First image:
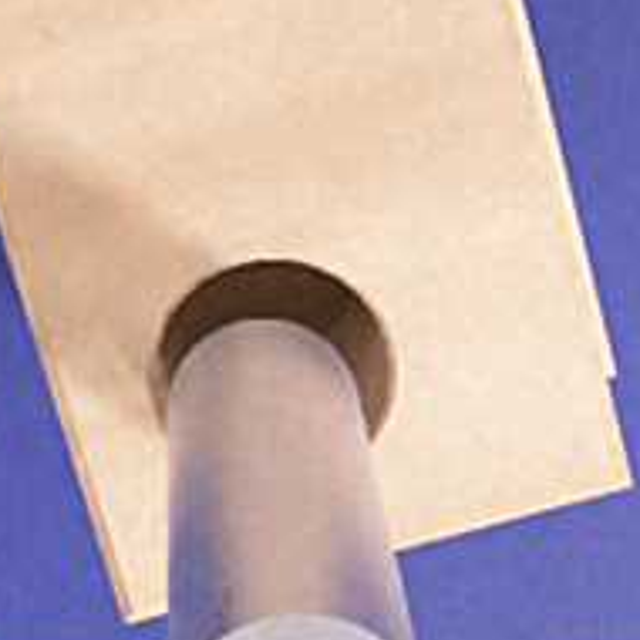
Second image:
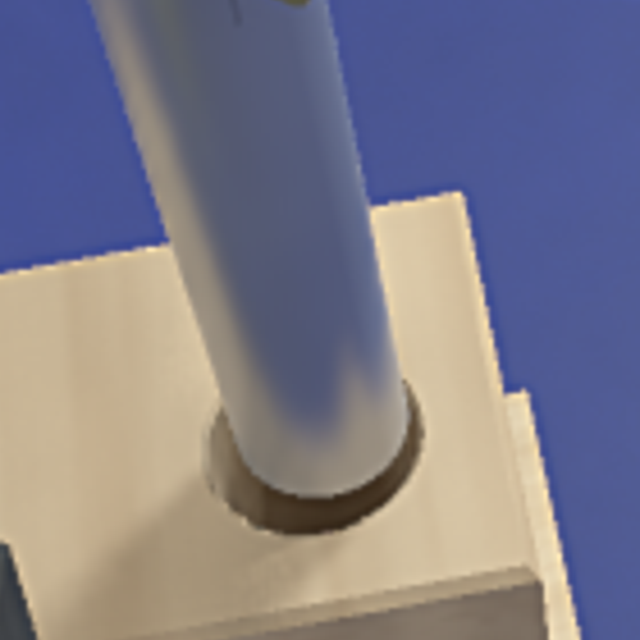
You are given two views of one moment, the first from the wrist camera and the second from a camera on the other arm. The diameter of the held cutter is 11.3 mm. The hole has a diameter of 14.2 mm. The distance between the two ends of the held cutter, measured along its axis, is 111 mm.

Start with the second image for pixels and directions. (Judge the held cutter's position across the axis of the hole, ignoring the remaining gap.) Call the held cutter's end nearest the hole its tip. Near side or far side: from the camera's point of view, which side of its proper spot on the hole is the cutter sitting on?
Near side
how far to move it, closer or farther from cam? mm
farther, 1.1 mm
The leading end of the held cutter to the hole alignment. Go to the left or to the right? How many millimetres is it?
left, 0.9 mm
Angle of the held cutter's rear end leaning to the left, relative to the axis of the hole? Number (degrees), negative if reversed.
0
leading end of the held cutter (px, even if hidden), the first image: (262, 406)
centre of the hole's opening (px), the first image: (272, 375)
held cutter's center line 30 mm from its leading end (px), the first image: (282, 582)
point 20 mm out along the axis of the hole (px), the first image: (286, 479)
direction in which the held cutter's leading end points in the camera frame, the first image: [0.00, -0.30, 0.95]
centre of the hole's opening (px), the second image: (311, 438)
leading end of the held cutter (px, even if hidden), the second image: (324, 430)
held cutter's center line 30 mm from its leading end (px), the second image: (245, 131)
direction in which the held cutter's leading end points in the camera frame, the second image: [0.07, 0.56, 0.83]
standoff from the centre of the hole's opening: 2.2 mm
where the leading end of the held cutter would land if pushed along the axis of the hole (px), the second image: (329, 448)
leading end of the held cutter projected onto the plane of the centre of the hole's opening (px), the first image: (261, 395)
